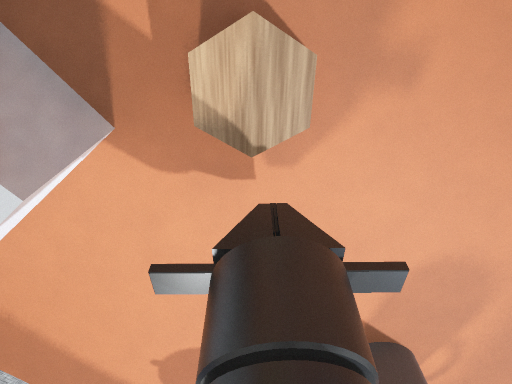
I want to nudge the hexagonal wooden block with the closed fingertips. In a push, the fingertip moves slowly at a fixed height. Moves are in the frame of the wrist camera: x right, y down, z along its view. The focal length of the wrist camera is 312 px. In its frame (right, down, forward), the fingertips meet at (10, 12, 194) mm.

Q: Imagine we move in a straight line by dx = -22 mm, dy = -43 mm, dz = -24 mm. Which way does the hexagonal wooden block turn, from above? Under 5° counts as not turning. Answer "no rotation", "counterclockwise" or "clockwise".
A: clockwise

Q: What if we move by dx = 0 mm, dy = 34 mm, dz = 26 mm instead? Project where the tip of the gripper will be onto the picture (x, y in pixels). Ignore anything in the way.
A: (270, 256)

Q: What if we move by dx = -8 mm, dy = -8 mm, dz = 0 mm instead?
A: (260, 198)

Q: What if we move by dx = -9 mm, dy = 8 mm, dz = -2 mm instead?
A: (257, 225)

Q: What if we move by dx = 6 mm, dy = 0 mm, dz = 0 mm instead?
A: (281, 211)

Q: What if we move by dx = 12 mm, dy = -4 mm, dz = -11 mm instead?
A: (293, 205)
